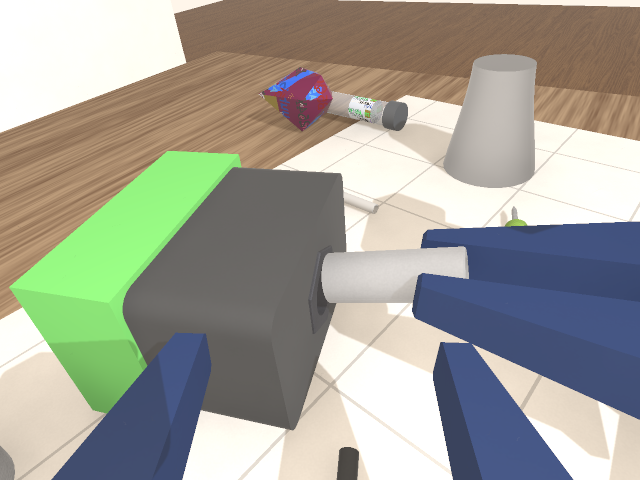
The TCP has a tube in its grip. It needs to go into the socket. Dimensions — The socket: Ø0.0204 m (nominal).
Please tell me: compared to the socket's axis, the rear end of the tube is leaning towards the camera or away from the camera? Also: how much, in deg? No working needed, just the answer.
8.1 deg towards
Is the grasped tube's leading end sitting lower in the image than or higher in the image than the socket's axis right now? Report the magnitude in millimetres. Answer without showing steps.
4 mm higher
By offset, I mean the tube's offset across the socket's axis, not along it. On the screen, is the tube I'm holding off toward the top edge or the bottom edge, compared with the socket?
top
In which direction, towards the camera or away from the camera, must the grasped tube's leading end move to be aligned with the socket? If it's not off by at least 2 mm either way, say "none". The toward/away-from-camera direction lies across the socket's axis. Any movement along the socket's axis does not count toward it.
none
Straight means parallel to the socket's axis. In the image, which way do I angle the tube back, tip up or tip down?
Tip up
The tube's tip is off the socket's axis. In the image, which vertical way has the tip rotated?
Down
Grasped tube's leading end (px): [330, 277]
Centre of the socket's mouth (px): [324, 288]
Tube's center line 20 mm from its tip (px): [383, 276]
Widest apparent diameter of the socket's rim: 55 px
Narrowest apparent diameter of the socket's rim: 13 px
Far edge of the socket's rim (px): [330, 288]
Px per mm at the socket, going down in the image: 2.7
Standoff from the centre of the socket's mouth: 2 mm
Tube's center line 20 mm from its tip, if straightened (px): [384, 284]
